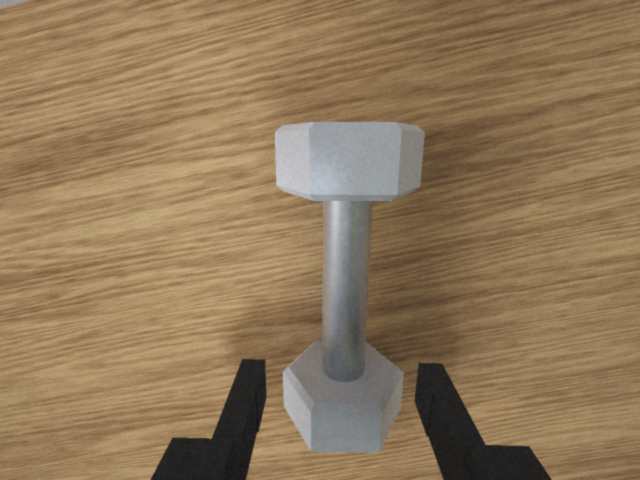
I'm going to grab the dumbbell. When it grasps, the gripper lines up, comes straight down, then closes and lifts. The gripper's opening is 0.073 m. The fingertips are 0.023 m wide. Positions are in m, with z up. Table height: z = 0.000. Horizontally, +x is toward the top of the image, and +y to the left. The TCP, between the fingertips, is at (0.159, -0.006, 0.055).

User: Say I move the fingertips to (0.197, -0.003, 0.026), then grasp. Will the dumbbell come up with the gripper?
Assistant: Yes.

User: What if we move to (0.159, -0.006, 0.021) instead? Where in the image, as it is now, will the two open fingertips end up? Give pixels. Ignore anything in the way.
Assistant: (276, 338) and (400, 341)

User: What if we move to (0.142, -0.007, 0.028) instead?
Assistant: (277, 370) and (403, 373)

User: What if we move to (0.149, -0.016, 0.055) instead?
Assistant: (286, 395) and (434, 398)
